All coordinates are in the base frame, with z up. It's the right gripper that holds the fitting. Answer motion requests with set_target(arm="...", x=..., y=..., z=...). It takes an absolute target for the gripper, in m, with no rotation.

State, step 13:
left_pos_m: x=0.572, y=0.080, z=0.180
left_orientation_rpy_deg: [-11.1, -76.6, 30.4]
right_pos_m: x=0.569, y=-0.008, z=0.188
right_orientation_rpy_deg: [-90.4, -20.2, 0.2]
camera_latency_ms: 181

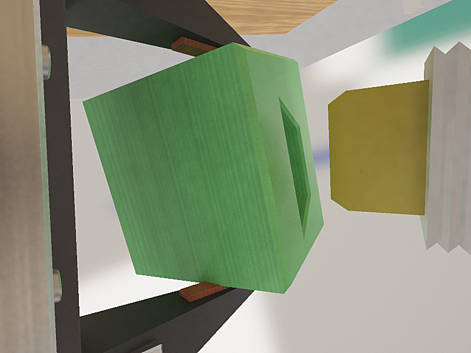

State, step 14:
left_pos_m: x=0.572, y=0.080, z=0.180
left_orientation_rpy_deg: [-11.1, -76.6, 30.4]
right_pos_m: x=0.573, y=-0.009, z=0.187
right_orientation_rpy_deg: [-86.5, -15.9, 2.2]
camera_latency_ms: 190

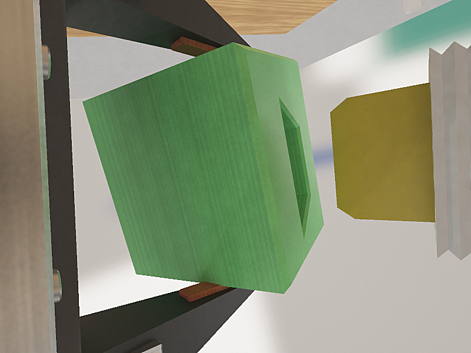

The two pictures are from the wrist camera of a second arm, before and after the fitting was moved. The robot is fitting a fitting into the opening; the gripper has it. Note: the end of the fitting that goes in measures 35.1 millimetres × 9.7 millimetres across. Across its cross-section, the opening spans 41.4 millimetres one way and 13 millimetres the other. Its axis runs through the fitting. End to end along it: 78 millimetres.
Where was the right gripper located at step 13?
x=0.569, y=-0.008, z=0.188
